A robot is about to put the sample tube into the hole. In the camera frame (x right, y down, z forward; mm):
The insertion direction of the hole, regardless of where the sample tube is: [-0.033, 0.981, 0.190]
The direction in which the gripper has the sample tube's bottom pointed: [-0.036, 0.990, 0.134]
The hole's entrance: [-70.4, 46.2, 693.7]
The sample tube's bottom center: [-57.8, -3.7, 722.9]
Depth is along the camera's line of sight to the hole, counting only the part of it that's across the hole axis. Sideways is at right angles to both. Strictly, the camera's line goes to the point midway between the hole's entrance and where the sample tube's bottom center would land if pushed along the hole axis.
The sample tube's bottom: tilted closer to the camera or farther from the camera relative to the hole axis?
Closer

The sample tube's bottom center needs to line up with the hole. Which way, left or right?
Left

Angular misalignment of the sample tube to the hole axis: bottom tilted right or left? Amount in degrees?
0°

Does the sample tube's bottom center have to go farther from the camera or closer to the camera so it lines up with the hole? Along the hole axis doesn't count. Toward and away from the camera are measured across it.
Closer
